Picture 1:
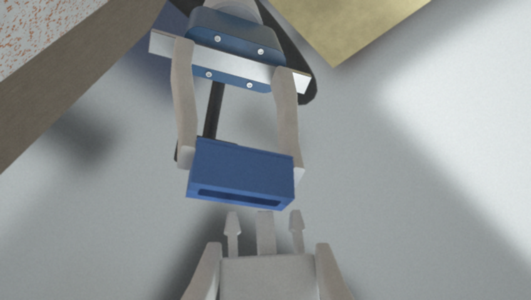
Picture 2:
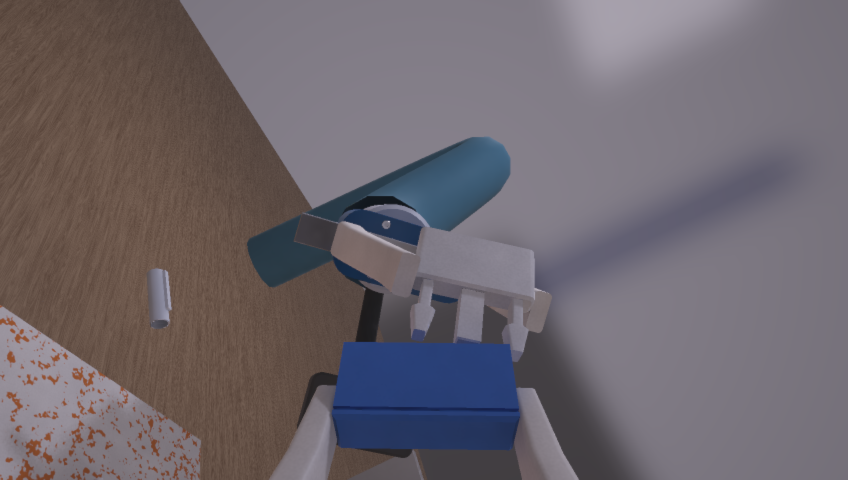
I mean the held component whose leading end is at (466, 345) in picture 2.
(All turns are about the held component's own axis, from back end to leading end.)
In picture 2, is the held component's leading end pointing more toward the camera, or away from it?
Toward
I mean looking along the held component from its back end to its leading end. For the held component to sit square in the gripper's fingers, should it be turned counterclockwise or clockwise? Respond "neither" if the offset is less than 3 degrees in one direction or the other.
Counterclockwise
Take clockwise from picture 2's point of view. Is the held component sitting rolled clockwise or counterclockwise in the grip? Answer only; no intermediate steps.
Counterclockwise
